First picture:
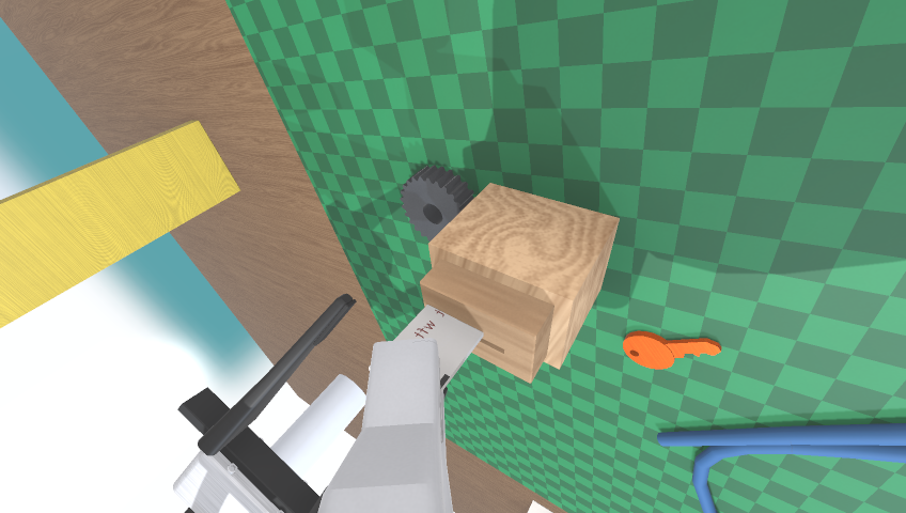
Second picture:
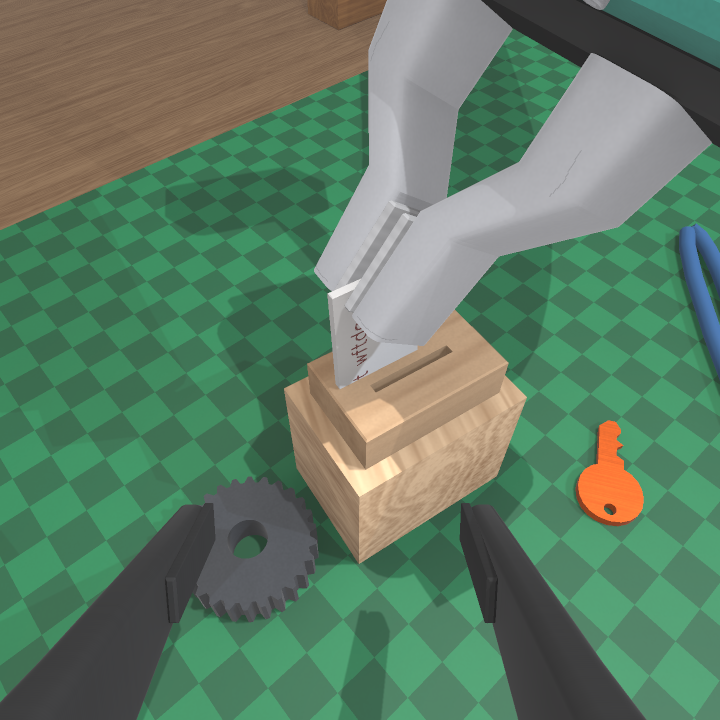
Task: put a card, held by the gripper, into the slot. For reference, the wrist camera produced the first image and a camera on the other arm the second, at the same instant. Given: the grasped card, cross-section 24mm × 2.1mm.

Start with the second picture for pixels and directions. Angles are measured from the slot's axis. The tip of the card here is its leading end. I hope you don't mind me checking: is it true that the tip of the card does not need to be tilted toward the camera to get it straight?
Yes
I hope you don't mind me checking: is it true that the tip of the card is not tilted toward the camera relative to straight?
No
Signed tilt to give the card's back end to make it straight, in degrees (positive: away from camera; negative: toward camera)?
-2°
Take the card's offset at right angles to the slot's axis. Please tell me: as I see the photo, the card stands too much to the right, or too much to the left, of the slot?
Too much to the left
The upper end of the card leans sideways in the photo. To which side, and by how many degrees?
Left, 2°
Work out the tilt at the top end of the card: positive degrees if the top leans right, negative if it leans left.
-2°
